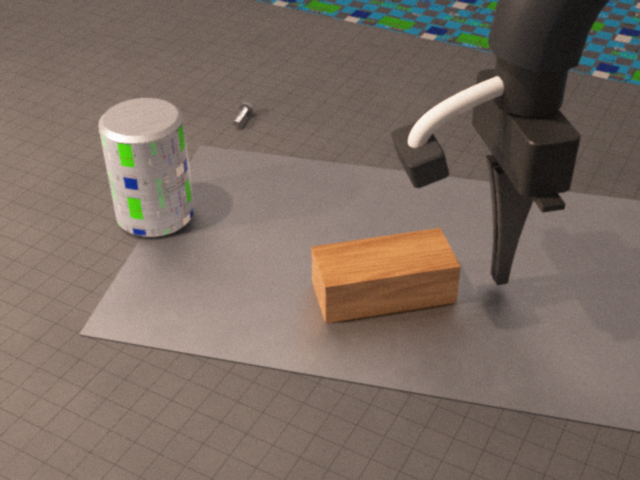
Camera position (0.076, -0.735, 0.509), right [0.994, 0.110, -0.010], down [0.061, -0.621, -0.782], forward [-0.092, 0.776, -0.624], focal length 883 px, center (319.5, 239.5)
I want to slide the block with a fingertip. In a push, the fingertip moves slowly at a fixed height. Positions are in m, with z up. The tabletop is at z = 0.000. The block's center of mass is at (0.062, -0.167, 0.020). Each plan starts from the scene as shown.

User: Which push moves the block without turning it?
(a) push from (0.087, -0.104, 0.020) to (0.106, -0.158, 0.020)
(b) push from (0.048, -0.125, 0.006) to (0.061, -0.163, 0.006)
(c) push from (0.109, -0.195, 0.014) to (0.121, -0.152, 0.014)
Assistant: (b)

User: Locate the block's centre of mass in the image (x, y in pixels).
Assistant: (384, 274)
